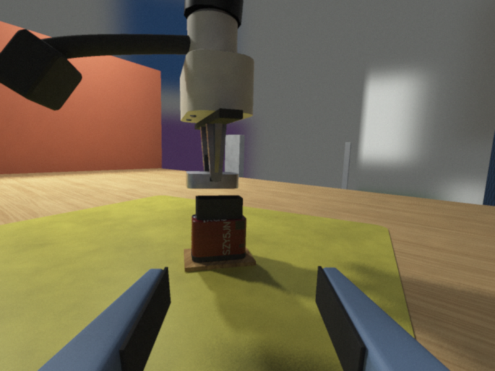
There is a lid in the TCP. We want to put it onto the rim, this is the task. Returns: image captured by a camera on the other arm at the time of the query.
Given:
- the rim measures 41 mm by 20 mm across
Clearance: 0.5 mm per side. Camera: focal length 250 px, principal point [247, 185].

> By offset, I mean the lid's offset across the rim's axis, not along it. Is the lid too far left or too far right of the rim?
left

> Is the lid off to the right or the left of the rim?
It's off to the left.

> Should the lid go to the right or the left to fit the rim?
It should go to the right.
